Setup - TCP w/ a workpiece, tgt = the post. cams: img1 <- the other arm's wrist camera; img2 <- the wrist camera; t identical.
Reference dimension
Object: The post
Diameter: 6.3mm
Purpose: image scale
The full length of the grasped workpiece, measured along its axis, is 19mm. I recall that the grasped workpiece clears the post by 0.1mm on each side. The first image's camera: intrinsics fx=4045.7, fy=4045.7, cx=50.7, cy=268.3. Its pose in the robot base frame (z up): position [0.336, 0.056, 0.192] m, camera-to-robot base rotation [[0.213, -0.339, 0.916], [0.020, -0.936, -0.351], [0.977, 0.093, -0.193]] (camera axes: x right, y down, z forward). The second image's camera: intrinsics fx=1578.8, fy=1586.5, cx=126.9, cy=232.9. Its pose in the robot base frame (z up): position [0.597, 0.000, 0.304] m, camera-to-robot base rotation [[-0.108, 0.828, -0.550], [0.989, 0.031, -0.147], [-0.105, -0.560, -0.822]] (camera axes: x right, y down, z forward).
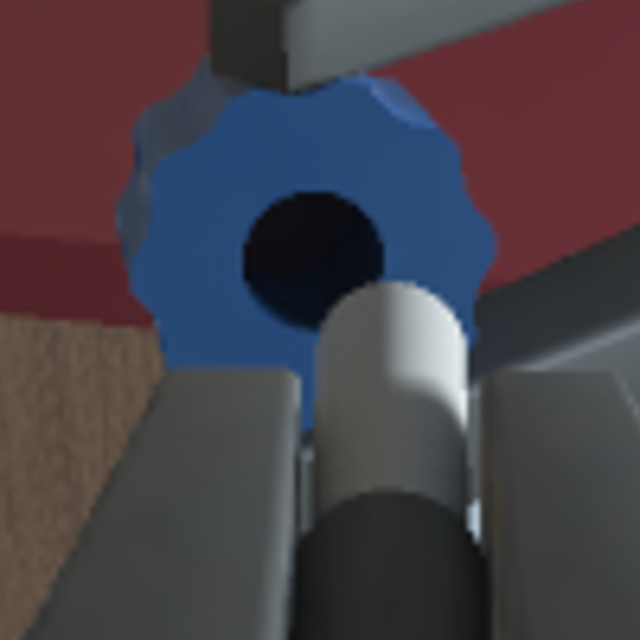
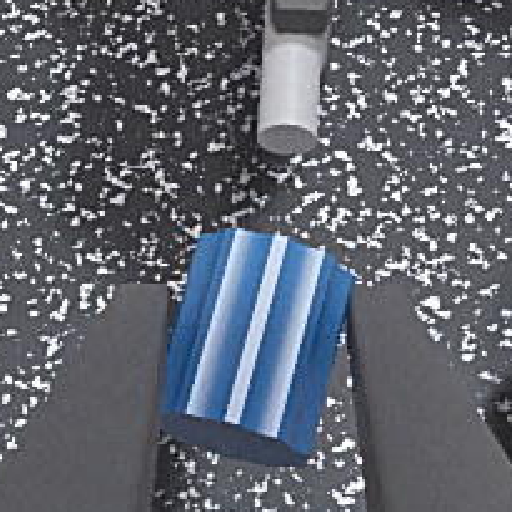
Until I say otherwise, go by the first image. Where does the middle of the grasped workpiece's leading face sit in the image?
(313, 261)
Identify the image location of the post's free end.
(390, 350)
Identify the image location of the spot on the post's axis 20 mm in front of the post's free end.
(391, 195)
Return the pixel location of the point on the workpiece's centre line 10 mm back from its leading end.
(295, 228)
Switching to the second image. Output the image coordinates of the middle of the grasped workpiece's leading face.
(275, 262)
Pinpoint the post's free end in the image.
(286, 139)
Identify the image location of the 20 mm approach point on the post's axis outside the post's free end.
(277, 317)
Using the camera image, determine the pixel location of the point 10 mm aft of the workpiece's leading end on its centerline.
(250, 354)
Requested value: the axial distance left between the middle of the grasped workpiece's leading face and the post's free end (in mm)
12 mm
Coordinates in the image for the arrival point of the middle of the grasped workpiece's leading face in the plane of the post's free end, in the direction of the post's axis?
(281, 156)
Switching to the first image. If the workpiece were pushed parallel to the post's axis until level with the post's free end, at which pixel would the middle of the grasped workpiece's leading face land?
(307, 361)
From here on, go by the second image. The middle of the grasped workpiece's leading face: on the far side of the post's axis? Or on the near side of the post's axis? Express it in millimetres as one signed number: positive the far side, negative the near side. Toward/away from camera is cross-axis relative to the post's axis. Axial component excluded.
4
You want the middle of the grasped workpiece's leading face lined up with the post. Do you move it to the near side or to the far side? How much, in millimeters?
near side, 4 mm
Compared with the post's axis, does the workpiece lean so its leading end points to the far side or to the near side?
near side
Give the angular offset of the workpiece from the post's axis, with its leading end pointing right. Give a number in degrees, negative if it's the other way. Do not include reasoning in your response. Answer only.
11
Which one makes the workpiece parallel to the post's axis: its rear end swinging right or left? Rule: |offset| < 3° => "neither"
right
